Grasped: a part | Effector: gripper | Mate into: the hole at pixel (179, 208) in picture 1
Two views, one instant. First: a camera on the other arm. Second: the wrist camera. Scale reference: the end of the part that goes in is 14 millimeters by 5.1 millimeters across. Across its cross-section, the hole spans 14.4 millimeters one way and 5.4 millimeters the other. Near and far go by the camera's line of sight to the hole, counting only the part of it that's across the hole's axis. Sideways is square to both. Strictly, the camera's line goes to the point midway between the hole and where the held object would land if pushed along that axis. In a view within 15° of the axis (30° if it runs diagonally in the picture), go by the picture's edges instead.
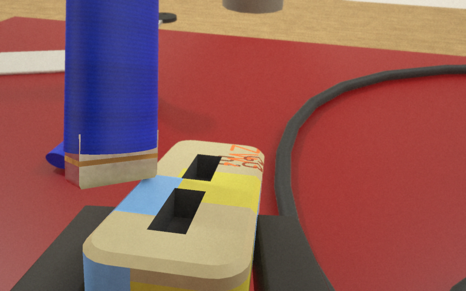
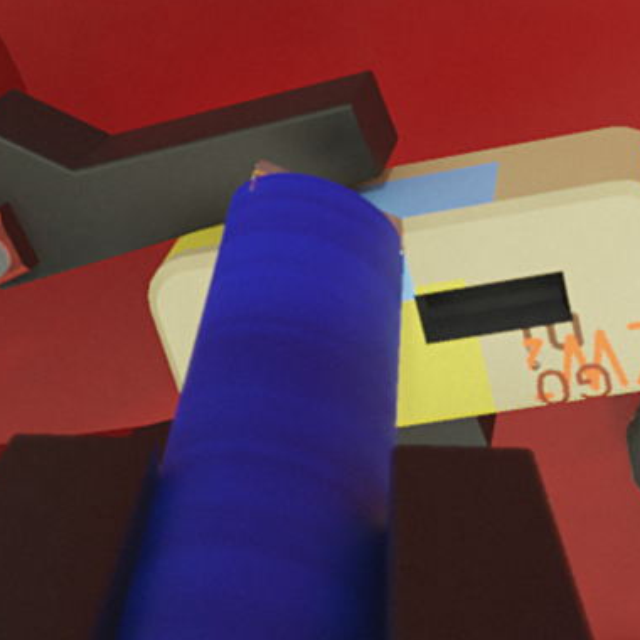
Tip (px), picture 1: [113, 179]
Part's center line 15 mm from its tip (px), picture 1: [114, 90]
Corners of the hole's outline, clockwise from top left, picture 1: [174, 187], [205, 191], [185, 234], [146, 229]
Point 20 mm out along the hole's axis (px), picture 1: [183, 76]
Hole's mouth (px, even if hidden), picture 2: [302, 339]
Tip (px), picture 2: [321, 211]
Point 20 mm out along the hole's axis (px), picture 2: [258, 452]
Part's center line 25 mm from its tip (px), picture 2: [304, 326]
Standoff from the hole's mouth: 1 mm
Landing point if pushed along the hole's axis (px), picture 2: [323, 207]
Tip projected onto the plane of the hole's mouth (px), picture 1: [113, 185]

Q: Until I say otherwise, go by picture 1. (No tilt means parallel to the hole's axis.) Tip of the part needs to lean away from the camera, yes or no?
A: Yes

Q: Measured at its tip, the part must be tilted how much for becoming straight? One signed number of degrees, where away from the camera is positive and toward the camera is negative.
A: +7.4°

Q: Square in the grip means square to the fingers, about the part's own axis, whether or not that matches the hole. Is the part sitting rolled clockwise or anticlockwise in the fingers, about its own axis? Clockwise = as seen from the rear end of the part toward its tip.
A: Clockwise

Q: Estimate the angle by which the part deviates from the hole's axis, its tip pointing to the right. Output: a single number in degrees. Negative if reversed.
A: -1.4

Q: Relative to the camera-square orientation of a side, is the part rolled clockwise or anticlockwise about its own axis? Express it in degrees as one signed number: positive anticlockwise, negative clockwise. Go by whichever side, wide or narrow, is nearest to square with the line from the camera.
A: 28.9

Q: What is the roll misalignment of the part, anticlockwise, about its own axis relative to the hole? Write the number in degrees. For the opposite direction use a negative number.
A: -37.7

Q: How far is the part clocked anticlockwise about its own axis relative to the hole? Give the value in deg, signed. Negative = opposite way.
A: -37.7

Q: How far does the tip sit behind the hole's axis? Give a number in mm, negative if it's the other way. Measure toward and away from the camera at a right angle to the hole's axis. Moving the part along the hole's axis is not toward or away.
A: 9

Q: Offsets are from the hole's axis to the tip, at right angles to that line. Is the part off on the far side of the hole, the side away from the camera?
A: Yes

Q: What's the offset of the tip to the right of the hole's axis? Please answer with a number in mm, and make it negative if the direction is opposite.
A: -10

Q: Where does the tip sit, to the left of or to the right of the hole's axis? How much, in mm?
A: 10 mm left

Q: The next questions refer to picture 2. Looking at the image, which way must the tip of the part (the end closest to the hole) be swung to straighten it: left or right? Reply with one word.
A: right

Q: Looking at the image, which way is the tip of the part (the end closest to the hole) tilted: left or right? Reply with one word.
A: left
